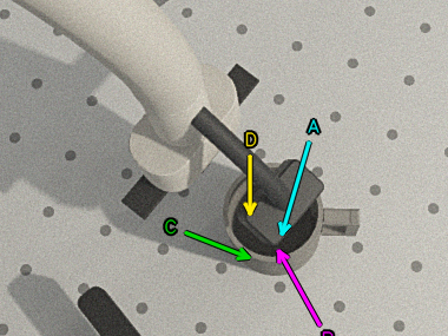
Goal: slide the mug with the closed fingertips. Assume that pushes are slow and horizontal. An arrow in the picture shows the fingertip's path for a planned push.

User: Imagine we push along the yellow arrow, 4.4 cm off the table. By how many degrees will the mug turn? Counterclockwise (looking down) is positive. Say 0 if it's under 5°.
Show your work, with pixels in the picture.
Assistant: The push goes from (250, 156) to (250, 213).
In the picture, it goes mostly down.
The center of mass is at (282, 223).
The push's line passes left of the center of mass.
Pushing down, left of the center of mass, turns it counterclockwise.
Answer: 39
